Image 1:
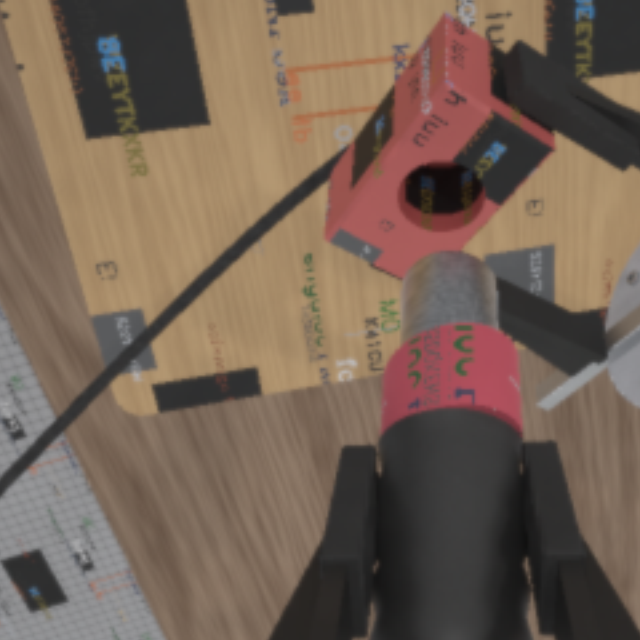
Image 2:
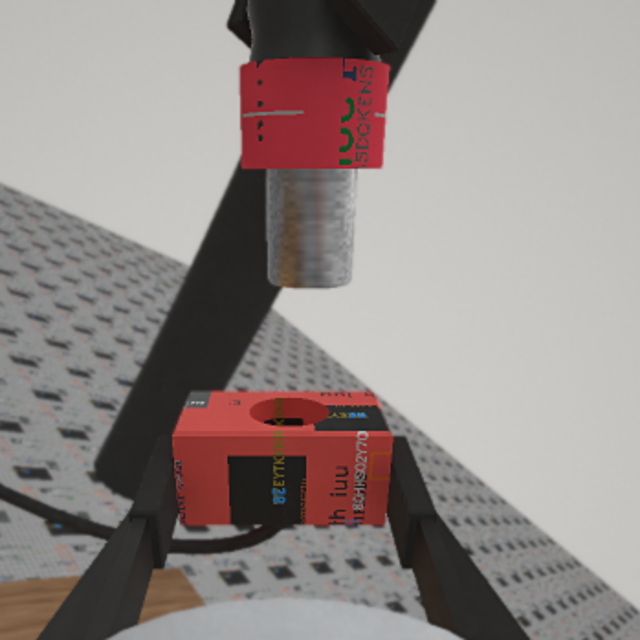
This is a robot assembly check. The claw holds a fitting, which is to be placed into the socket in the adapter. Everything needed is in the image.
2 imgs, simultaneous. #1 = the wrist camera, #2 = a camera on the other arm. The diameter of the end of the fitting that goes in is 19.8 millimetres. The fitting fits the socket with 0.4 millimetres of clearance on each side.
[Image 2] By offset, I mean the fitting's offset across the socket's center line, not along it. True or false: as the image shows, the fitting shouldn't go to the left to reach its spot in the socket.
False
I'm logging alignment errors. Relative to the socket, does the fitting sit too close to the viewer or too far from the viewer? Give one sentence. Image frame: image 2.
It sits too far from the viewer.
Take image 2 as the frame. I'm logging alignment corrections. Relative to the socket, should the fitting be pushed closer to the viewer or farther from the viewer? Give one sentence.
It should be pushed closer to the viewer.
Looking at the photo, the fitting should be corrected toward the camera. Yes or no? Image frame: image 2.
Yes
